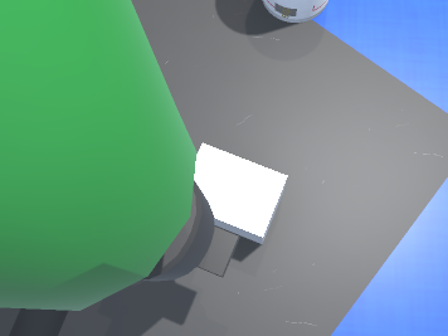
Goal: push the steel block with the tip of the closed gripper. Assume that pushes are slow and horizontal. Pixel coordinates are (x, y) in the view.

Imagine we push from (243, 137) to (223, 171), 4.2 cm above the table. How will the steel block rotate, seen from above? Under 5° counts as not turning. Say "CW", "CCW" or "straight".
CCW

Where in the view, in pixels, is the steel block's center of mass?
(234, 196)
